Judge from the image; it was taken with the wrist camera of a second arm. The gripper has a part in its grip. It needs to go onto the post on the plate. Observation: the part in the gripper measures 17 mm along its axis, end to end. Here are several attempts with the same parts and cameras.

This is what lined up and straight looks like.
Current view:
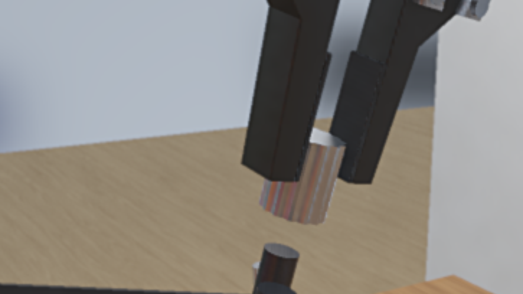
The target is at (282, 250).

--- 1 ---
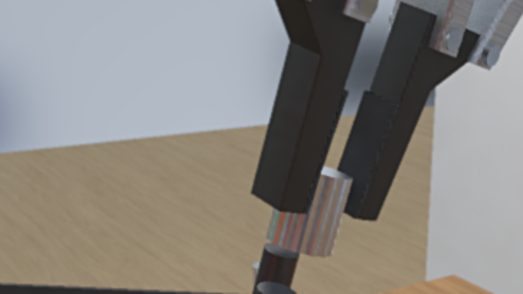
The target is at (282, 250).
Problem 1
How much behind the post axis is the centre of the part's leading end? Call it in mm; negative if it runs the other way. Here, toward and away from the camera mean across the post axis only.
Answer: -2.7
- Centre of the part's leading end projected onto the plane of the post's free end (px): (295, 258)
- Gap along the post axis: 3.1 mm

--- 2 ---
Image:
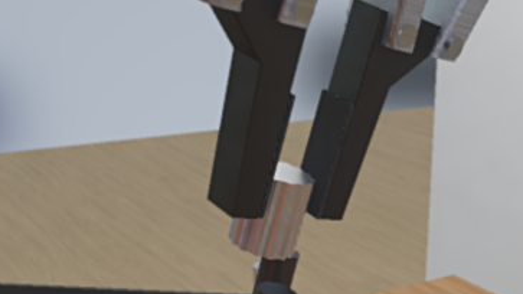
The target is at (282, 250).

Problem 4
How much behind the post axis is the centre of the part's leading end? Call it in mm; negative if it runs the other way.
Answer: -1.0
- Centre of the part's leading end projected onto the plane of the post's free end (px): (261, 246)
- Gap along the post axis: 0.3 mm

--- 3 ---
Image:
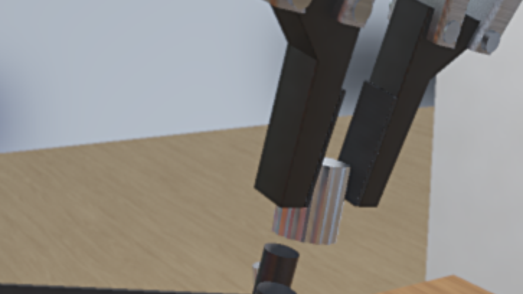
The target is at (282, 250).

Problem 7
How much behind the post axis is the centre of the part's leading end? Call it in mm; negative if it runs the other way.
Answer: 4.0
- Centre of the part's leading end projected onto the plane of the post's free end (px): (300, 249)
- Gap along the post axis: 3.4 mm

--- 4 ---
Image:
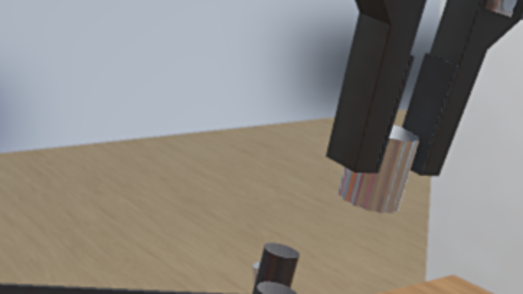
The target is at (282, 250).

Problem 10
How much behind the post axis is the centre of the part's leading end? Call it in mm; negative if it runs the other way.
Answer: 16.4
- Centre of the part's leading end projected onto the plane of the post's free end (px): (353, 248)
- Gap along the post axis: 12.1 mm

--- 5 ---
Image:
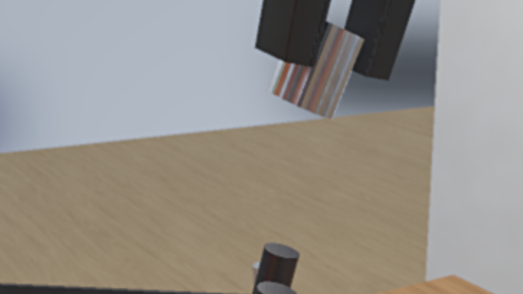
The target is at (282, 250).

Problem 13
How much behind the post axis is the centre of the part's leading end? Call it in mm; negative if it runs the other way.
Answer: 4.1
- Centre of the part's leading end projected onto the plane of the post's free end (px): (265, 239)
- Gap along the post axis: 30.6 mm

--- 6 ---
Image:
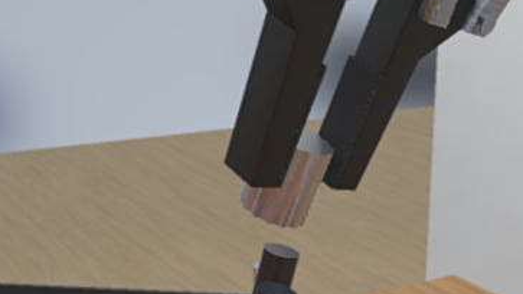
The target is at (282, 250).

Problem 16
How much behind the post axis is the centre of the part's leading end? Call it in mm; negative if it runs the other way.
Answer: -1.7
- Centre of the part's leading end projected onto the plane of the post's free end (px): (263, 247)
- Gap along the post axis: 8.8 mm
